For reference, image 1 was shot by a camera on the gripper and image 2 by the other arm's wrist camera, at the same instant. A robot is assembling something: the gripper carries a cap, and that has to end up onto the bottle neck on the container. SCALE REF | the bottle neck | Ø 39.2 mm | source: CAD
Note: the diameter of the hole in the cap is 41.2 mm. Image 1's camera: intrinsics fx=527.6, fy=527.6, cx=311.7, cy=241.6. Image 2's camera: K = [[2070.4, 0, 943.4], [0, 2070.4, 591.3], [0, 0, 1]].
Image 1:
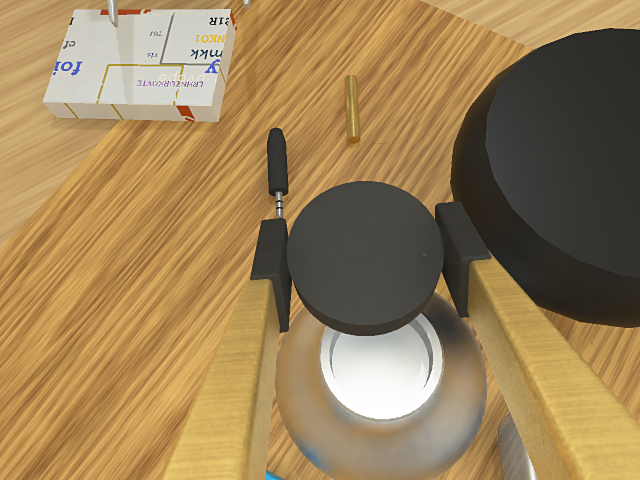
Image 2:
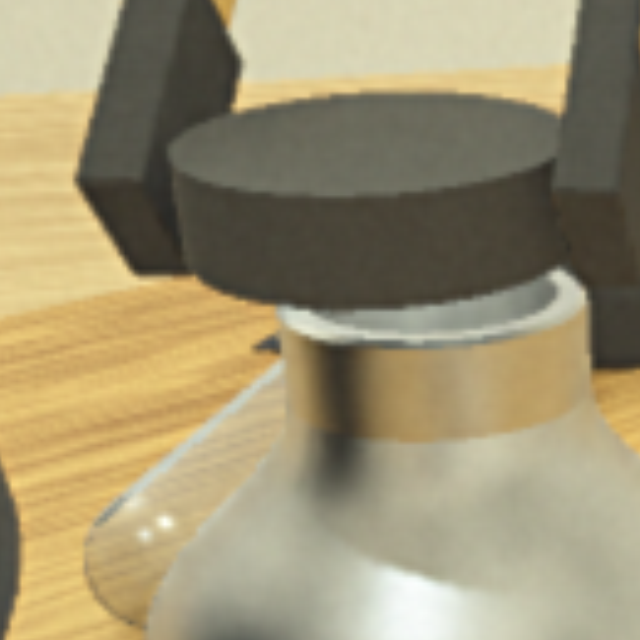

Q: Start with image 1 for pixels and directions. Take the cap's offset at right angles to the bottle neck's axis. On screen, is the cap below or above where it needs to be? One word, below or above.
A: above
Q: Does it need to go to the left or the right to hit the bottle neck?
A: right
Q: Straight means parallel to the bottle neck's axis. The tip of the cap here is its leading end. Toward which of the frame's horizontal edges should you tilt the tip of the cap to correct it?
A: Toward the top edge
